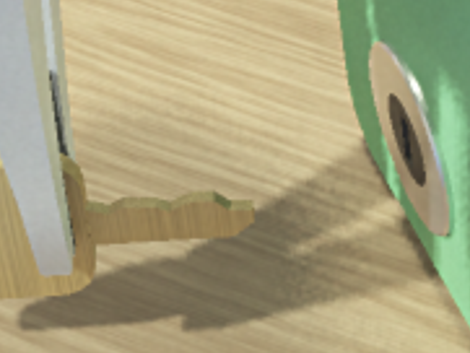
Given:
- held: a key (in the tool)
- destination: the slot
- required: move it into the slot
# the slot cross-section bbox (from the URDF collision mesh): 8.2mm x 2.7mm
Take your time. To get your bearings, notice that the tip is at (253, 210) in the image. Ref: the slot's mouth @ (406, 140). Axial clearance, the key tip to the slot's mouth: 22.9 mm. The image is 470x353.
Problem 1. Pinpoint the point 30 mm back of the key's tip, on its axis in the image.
(33, 224)
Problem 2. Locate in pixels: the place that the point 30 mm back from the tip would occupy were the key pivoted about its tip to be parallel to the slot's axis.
(42, 284)
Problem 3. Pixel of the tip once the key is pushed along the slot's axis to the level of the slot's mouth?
(409, 155)
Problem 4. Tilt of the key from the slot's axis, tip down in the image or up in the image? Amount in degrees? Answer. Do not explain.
down, 15.5°
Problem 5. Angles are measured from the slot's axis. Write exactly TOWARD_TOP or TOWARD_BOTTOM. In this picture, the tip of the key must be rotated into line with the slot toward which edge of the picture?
TOWARD_TOP
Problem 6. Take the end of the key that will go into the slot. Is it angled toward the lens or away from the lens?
Toward the lens
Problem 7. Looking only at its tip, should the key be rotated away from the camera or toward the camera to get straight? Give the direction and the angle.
Away from the camera, 13.9°
